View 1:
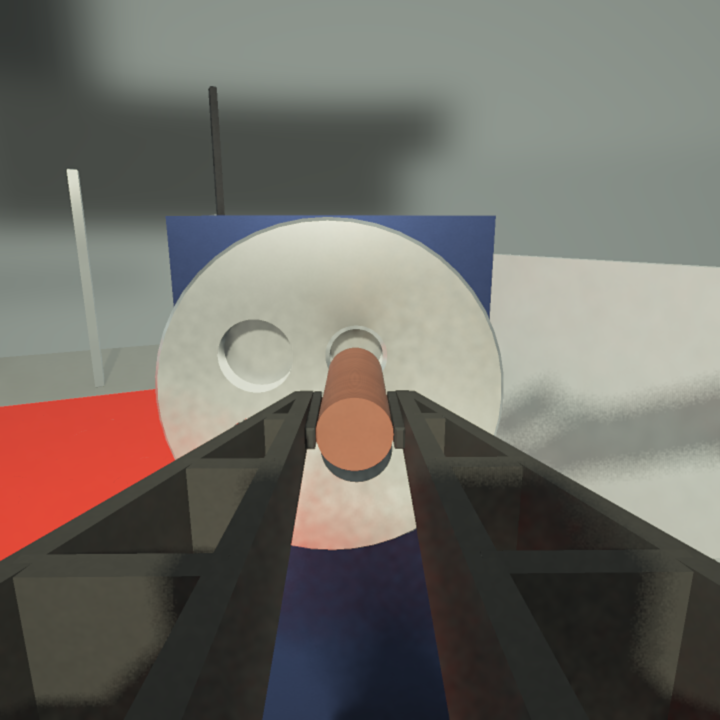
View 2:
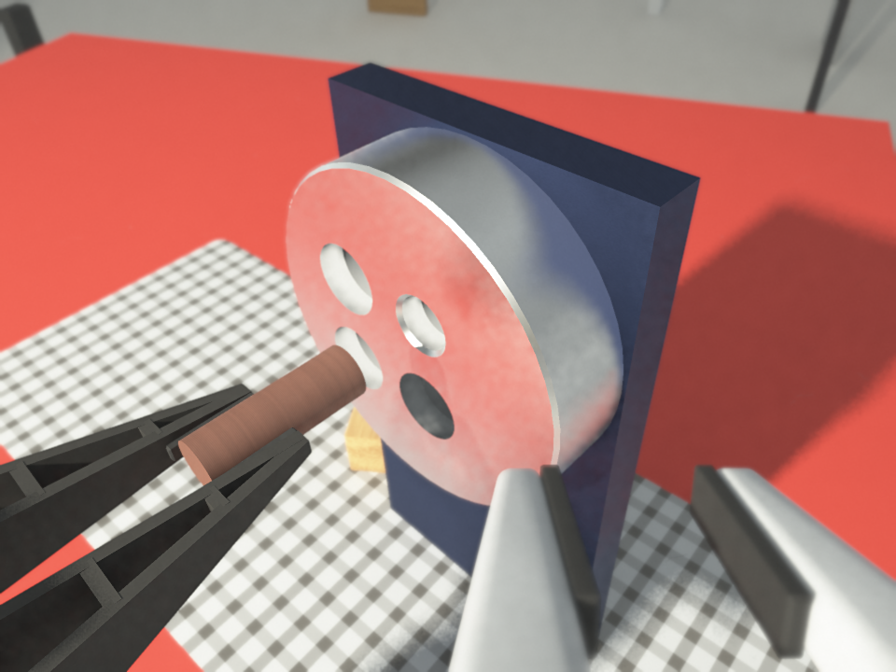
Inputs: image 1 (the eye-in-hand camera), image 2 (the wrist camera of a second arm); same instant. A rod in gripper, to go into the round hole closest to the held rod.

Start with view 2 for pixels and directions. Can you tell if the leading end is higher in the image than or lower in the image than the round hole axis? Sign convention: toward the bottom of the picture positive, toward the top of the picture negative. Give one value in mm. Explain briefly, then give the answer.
Leading end at (347,369), round hole at (419,326)
Gap along the axis ≈ 28.5 mm
Pushed straight in, it lands at (418,322)
Its miss has a component of 3.6 px toward the top of the picture
Scale that way ≈ 3.24 px/mm
Offset = 3.6 / 3.24 = 1.1 mm
Answer: -1.1

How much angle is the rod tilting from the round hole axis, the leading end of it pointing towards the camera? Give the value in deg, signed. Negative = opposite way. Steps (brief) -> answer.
If it were straight, the rod would be seen about 67° from end-on
It's seen about 67° from end-on
Its rear end leans 67 - 67 = 0°
Answer: 0

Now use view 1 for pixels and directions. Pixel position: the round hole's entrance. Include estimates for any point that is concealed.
(356,356)

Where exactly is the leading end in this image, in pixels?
(355,374)

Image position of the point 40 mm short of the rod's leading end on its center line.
(354,420)

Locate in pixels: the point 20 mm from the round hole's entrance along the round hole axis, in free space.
(356,370)

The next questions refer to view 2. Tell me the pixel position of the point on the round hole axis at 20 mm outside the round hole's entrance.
(371,358)

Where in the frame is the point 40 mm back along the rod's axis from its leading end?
(226,449)

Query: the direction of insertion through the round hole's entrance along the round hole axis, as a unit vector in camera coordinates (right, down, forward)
[0.70, -0.49, 0.52]

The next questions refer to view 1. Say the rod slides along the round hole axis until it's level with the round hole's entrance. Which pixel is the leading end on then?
(355,352)

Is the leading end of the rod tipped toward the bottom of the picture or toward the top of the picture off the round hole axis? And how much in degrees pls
0°
